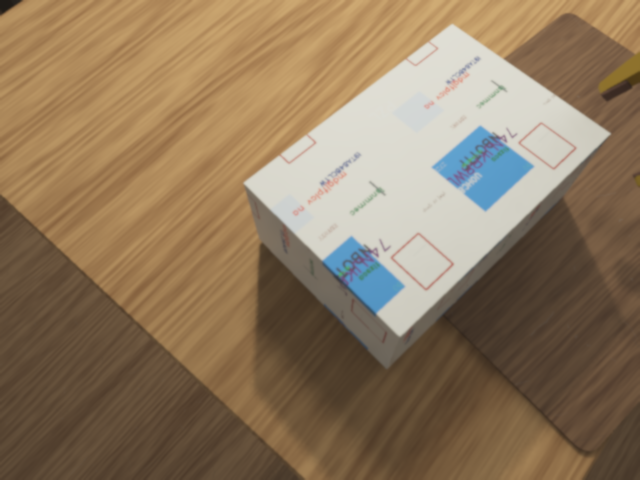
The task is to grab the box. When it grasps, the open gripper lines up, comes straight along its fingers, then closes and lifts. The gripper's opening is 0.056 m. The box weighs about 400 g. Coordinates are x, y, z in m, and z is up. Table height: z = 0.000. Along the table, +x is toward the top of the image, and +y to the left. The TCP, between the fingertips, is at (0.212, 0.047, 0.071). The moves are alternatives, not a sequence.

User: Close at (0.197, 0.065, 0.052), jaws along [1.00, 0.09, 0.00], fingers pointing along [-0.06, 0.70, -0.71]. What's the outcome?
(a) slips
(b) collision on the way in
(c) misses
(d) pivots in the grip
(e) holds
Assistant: b

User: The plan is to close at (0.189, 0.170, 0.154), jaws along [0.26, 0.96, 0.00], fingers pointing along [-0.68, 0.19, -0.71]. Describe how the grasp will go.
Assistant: The fingers miss it, and close on air.

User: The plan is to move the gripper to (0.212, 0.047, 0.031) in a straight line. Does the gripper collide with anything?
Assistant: No.
